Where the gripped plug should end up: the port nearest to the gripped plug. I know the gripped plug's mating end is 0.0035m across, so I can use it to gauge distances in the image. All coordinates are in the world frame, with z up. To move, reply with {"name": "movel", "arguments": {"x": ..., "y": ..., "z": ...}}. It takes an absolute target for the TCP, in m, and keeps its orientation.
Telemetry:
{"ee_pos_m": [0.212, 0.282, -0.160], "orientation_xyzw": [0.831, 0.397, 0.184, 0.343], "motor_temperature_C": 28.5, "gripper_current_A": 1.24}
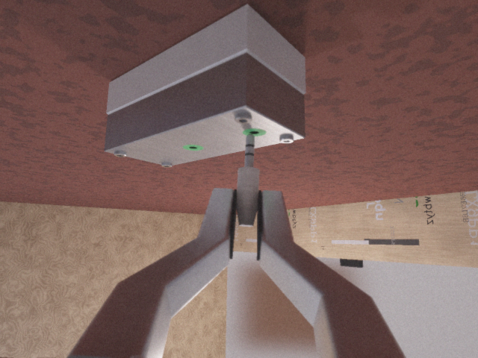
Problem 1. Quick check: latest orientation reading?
[0.831, 0.397, 0.184, 0.343]
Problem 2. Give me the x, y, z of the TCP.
[0.212, 0.282, -0.160]
